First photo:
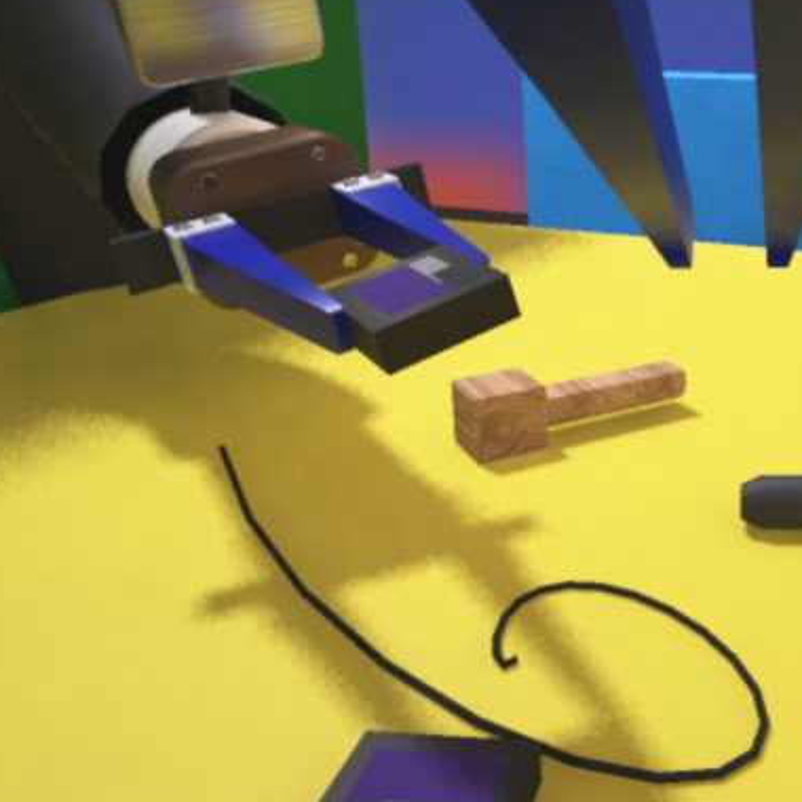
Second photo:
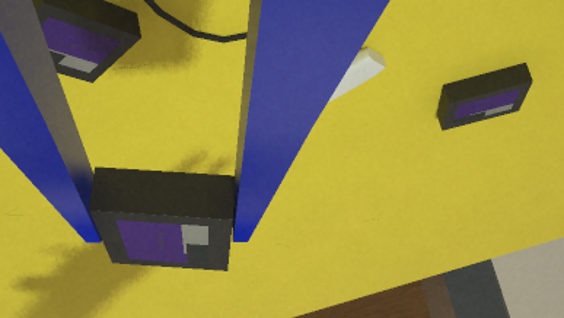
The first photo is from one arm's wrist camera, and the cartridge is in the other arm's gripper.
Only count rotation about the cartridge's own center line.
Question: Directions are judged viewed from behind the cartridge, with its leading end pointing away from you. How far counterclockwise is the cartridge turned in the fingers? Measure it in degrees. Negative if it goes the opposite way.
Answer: -4

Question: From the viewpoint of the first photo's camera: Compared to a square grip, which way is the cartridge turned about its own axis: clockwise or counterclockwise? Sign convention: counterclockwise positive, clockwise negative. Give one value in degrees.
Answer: +4

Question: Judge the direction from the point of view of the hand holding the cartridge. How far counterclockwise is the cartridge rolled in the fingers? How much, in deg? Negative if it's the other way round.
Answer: -4
